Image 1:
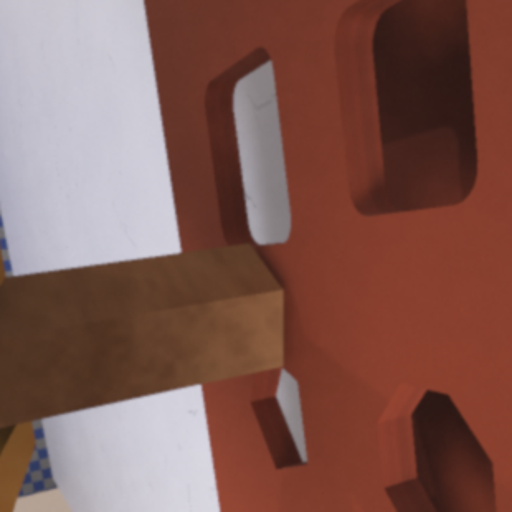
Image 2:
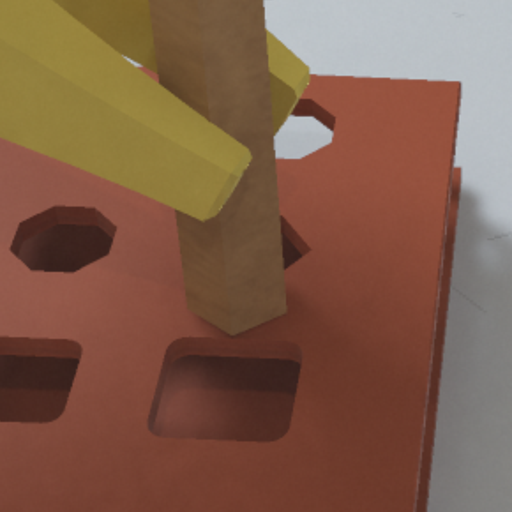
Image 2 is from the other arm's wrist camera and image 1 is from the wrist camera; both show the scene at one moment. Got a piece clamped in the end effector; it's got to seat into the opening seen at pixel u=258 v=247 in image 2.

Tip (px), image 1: (259, 310)
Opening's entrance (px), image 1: (277, 413)
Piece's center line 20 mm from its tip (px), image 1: (122, 334)
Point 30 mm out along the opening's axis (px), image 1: (75, 462)
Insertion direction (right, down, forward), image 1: [0.89, -0.19, 0.41]
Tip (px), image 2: (239, 299)
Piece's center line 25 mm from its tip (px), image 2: (229, 196)
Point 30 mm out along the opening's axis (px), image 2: (245, 124)
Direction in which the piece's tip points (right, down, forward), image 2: [-0.06, 0.74, 0.67]
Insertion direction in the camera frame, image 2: [-0.05, 0.73, 0.68]
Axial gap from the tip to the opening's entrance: 1.2 mm
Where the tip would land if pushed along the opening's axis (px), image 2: (240, 304)
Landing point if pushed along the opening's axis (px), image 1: (266, 308)

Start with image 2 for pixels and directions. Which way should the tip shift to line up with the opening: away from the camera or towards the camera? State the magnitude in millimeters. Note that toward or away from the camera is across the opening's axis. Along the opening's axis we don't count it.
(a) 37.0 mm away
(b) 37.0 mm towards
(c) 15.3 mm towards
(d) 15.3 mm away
d

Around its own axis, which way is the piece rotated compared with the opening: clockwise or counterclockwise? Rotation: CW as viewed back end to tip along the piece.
Clockwise

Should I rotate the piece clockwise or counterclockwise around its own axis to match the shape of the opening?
Counterclockwise

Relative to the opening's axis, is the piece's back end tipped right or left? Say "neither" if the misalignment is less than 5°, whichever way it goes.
neither

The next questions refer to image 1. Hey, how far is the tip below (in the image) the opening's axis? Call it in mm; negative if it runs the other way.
-15.4
